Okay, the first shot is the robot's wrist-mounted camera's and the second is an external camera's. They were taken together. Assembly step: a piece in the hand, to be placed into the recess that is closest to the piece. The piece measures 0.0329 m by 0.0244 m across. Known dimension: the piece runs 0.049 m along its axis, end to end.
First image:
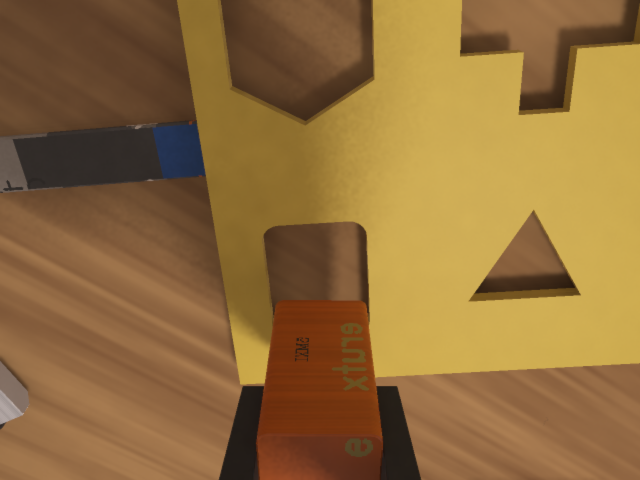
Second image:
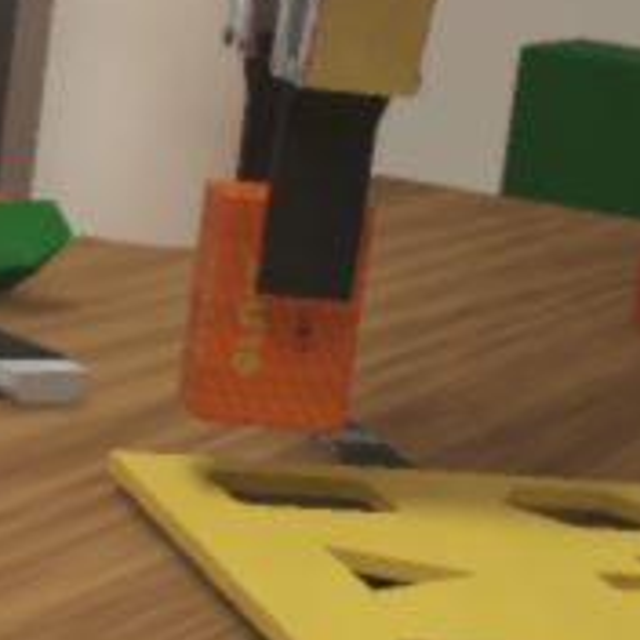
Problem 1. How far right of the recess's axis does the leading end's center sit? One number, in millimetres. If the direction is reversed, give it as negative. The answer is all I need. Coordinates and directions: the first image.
0.9

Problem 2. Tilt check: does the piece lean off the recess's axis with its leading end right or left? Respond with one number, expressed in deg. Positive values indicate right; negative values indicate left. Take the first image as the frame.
0

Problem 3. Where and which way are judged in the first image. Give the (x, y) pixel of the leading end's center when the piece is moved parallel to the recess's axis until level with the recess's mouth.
(320, 316)

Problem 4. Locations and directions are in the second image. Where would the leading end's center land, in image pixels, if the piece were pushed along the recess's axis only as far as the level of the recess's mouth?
(249, 488)

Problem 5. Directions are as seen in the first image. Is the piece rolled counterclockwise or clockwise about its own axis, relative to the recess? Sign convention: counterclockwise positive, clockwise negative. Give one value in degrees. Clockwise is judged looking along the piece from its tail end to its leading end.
-4

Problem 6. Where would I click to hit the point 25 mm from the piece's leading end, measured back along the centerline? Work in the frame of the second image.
(274, 302)

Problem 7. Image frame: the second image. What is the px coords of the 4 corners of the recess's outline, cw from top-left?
(199, 469), (363, 479), (406, 514), (236, 504)

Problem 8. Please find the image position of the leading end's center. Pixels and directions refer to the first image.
(320, 350)

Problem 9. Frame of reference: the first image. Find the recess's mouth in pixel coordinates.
(317, 282)

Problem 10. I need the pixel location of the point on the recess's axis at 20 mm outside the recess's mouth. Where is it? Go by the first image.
(317, 321)

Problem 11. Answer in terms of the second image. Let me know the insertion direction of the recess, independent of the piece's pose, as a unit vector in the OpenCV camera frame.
[-0.13, 0.97, 0.18]

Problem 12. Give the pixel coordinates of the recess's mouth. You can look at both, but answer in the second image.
(301, 491)

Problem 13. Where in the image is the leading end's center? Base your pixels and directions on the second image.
(258, 415)

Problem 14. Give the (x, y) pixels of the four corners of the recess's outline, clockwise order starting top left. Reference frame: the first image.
(260, 226), (366, 220), (370, 333), (274, 338)

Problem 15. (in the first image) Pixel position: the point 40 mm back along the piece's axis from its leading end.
(319, 462)

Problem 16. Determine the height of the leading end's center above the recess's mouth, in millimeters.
16.4 mm

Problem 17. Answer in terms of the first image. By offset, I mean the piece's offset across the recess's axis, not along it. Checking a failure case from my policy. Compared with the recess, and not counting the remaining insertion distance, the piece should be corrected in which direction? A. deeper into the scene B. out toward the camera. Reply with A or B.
B

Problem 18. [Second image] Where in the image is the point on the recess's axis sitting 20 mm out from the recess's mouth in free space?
(313, 402)

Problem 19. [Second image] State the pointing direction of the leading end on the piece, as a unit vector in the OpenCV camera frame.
[-0.13, 0.98, 0.17]
